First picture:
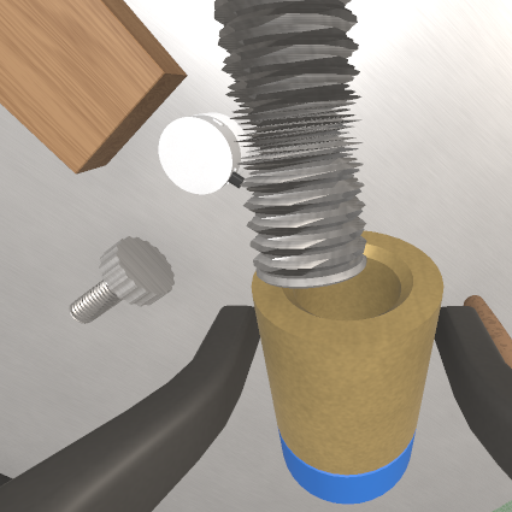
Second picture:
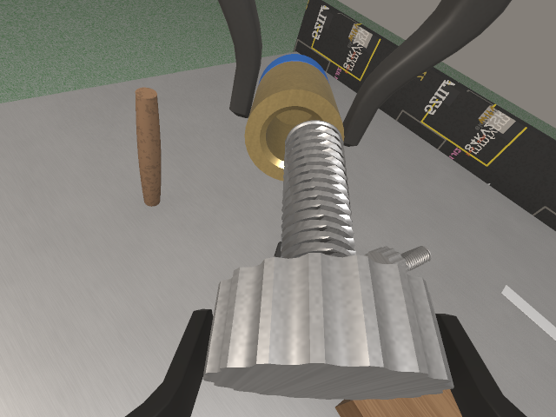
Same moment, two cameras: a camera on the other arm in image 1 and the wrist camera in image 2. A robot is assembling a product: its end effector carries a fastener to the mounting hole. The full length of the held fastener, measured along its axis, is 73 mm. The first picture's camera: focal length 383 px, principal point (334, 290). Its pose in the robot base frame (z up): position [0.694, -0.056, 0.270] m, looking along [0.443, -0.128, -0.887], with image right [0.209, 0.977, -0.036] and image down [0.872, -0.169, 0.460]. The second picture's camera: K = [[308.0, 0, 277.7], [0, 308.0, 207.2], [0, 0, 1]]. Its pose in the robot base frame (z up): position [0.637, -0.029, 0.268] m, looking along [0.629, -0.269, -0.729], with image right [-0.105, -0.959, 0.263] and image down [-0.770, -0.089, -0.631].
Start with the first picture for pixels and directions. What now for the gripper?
Tilt the fastener's rear end 3° right and 16° toward the camera, pivoting on its tip. Shift the fastener 6 mm right and 3 mm away from the camera. Then slide it straight in.
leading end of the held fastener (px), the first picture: (311, 268)
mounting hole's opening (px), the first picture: (346, 276)
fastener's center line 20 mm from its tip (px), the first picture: (299, 147)
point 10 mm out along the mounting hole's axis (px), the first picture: (346, 228)
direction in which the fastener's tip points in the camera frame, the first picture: [0.07, 0.92, 0.38]
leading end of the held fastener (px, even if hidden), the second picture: (313, 142)
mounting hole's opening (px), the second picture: (294, 140)
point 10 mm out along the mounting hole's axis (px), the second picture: (294, 153)
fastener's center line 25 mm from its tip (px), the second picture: (315, 199)
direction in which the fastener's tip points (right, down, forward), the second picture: [0.05, -0.80, 0.60]
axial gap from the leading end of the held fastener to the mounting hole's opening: 4 mm
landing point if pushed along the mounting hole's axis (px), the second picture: (313, 137)
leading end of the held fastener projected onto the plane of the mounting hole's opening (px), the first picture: (312, 285)
